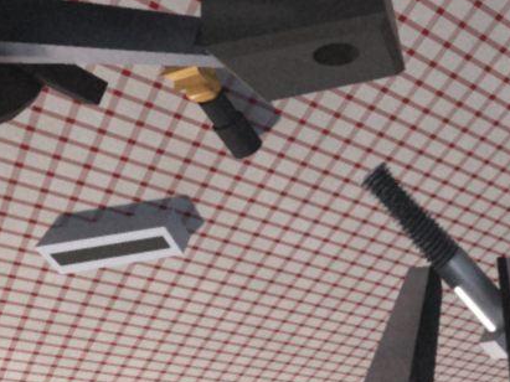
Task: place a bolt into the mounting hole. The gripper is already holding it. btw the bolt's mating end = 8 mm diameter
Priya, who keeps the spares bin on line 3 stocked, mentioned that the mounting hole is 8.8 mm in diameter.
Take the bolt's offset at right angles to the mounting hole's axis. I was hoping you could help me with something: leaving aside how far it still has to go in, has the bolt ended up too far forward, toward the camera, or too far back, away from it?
back

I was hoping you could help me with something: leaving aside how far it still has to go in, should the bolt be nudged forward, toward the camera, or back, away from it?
forward

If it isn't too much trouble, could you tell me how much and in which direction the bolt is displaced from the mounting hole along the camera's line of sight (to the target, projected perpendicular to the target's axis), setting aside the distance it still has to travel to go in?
21.7 mm away from the camera

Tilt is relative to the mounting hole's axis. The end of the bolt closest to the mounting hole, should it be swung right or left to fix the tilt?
It should be swung right.

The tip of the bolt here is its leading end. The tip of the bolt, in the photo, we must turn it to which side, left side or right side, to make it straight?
right

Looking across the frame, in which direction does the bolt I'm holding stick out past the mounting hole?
To the right.

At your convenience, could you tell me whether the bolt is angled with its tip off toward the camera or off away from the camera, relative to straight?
Toward
